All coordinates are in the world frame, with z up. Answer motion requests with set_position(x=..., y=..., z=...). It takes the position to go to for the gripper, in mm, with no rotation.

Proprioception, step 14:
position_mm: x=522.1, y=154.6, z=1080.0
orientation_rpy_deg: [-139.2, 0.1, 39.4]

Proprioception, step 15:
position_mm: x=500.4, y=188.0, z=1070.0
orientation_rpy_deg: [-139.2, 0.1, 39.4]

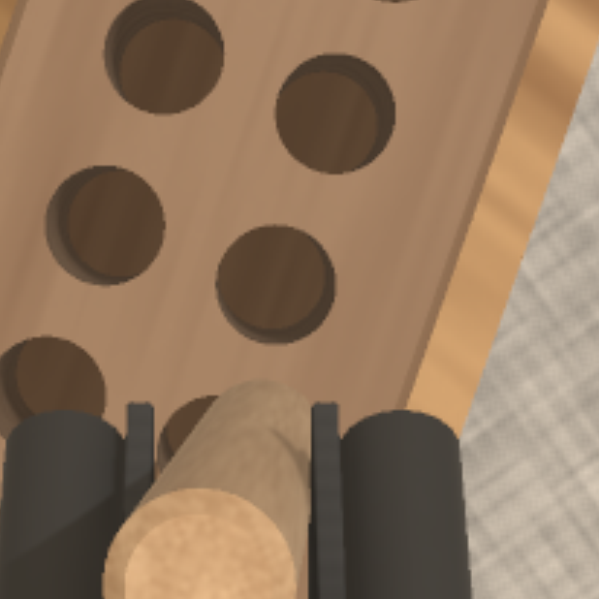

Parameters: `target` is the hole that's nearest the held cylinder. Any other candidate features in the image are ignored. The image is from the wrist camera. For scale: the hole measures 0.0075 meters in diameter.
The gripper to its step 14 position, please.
set_position(x=522.1, y=154.6, z=1080.0)
